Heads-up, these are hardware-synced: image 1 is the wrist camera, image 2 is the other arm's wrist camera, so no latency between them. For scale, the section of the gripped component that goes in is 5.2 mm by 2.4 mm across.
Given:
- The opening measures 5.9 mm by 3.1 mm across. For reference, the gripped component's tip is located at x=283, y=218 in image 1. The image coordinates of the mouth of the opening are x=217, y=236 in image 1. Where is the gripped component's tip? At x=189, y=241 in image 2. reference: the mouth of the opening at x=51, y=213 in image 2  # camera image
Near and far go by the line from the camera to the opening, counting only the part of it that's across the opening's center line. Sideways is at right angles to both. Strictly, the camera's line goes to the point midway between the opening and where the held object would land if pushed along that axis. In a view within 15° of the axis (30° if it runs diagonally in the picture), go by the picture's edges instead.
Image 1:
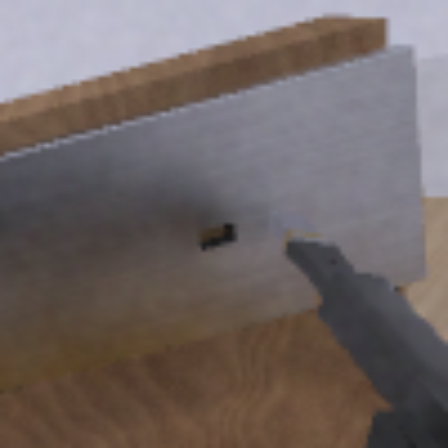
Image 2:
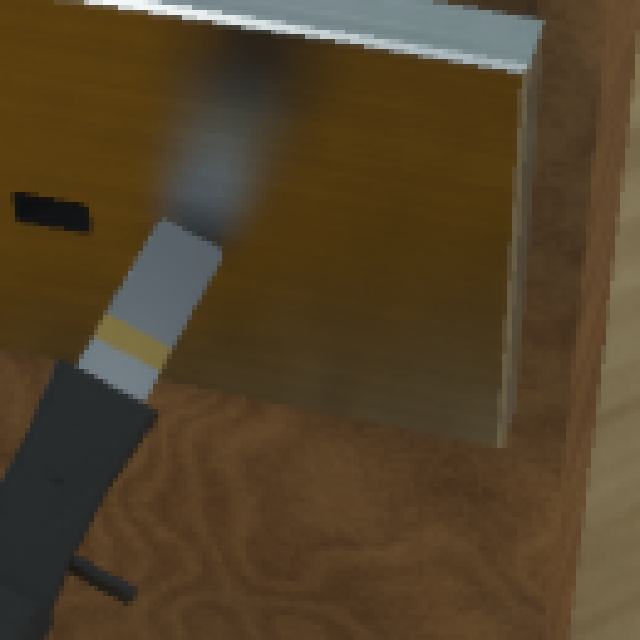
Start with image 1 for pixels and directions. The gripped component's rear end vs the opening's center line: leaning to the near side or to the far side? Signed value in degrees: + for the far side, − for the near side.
-1
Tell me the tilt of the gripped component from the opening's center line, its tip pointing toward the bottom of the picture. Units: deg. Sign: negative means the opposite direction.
-10
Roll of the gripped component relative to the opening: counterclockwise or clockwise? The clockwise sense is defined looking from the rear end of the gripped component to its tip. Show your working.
Across its tip, its midline runs from x=281, y=225 to x=285, y=212
Matched to the opening, that would run from x=283, y=224 to x=282, y=212
So it's rolled about 22° clockwise
Answer: Clockwise
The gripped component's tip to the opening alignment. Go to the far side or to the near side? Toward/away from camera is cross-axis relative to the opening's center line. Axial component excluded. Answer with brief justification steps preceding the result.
Image 1: tip at x=283, y=218, opening at x=217, y=236
Image 2: tip at x=189, y=241, opening at x=51, y=213
Let g be the gap along the axis, d the offset away from image 1's camera, and s the offset downward in image 1
s ≈ -7.1 mm
In image 1 it looks 7.0 mm out along the axis: 0.41 g + 0.91 d + 0.05 s = 7.0
In image 2 it looks -2.6 mm out along the axis: 0.76 g + 0.19 d + 0.62 s = -2.6
Solving: g = 0.4 mm, d = 7.9 mm
Answer: Near side
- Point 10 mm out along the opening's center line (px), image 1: x=241, y=251
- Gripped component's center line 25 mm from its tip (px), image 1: x=337, y=281
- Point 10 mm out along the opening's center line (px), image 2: x=2, y=311
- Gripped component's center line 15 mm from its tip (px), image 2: x=98, y=406
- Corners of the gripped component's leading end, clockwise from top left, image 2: x=165, y=219, x=220, y=248, x=213, y=262, x=158, y=233
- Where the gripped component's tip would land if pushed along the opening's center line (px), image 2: x=191, y=236
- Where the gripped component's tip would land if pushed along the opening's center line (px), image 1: x=282, y=218
